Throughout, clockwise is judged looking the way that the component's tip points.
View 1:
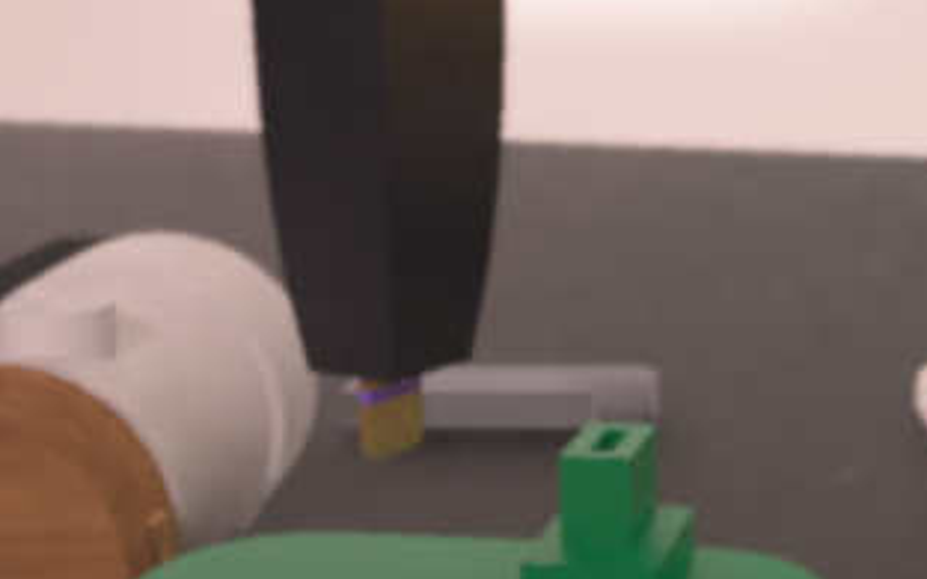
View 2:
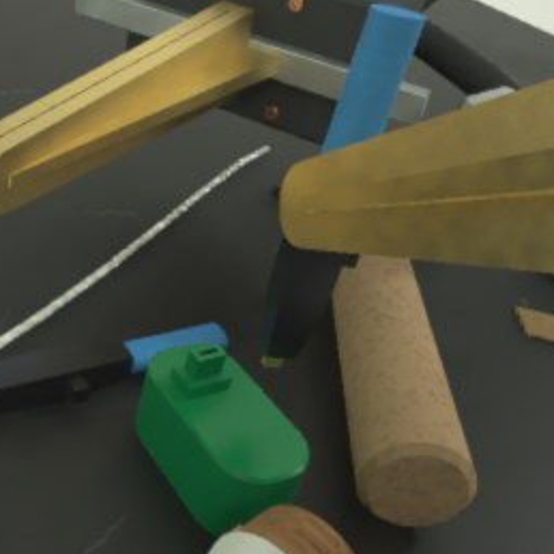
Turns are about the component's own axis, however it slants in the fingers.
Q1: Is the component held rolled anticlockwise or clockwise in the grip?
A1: clockwise
